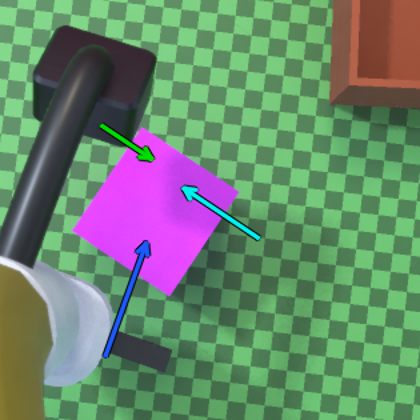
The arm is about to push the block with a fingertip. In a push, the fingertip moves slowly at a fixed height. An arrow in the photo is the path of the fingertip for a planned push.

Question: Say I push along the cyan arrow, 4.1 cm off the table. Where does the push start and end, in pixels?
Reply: From (258, 237) to (184, 188)

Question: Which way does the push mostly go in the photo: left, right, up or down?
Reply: left

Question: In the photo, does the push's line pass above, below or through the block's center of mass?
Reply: Above it

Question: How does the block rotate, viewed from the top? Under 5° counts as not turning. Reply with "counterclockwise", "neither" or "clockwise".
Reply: counterclockwise
